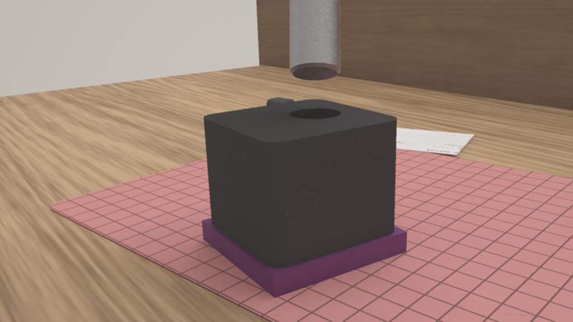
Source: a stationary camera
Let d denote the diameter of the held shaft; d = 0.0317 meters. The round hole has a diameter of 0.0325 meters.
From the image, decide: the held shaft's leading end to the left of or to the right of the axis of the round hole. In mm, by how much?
0.5 mm right
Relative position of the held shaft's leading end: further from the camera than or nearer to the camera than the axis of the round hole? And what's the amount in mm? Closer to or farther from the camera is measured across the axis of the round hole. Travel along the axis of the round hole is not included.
Unclear from this view: probably between 6.0 mm nearer and 7.0 mm further. I'd look again from closer, or from another side.
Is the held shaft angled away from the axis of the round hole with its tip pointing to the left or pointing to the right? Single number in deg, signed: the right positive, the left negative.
-1
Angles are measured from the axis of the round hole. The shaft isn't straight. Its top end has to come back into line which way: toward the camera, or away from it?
toward
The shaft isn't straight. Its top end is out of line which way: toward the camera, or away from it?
away
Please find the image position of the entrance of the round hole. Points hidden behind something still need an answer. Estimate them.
[315, 113]
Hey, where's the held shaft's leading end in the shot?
[315, 73]
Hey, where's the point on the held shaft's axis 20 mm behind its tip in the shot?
[314, 43]
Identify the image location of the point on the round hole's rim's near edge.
[315, 119]
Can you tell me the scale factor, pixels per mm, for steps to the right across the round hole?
1.6
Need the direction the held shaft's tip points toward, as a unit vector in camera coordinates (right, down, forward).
[0.00, 0.99, -0.15]
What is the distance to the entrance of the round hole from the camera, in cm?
35.9 cm
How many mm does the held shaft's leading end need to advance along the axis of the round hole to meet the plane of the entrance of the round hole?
25.1 mm
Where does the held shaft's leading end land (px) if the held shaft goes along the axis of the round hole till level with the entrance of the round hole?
[315, 113]
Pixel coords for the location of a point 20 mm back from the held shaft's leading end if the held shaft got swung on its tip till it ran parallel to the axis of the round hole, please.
[314, 40]
